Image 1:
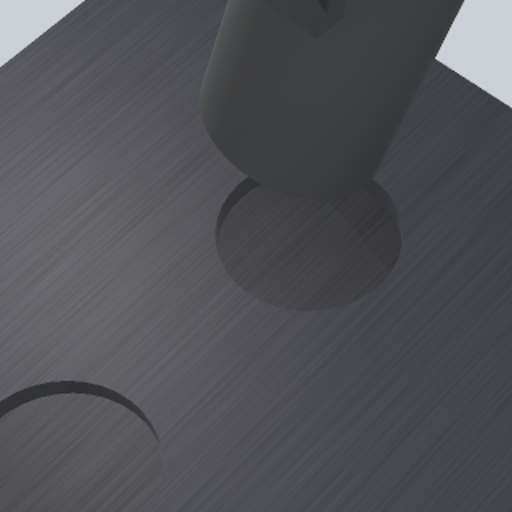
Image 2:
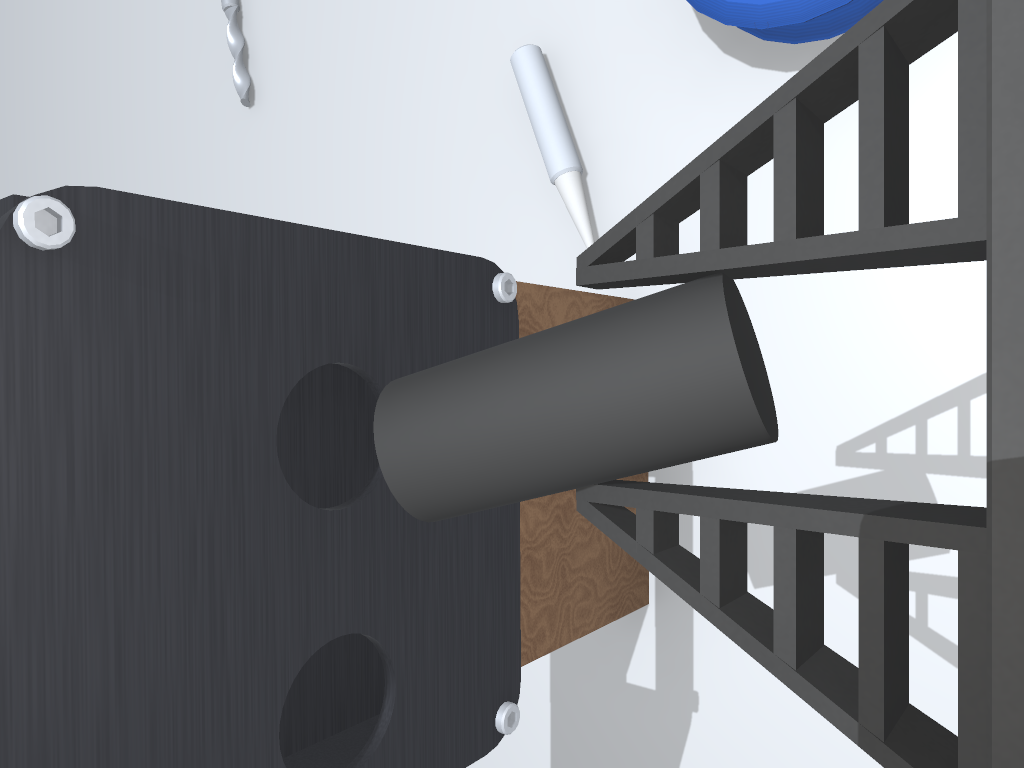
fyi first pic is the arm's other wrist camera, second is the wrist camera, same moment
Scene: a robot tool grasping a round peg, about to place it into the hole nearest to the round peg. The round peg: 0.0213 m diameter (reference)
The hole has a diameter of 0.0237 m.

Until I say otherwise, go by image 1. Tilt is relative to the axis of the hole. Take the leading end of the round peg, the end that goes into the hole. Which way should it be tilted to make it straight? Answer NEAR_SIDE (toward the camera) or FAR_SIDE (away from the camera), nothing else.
FAR_SIDE
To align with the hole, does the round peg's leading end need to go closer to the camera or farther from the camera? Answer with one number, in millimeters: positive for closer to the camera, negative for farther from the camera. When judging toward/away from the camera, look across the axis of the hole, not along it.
0
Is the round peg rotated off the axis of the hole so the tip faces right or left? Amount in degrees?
20 degrees left
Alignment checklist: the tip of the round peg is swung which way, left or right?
left
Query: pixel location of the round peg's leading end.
(292, 124)
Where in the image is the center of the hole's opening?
(309, 232)
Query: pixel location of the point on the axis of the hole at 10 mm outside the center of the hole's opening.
(306, 177)
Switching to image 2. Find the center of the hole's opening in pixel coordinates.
(339, 436)
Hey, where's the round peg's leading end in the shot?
(419, 448)
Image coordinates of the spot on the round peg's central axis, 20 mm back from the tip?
(542, 414)
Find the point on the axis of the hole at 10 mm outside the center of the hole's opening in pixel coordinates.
(381, 438)
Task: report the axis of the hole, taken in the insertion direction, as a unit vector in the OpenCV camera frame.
[-0.79, 0.00, 0.62]
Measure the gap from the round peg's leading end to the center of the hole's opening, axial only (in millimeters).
19
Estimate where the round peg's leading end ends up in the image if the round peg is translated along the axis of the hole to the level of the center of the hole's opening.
(335, 442)
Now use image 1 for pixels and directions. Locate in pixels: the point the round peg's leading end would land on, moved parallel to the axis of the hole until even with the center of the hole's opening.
(299, 234)
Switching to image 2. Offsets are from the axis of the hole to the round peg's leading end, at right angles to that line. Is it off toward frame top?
No
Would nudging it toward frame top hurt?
No
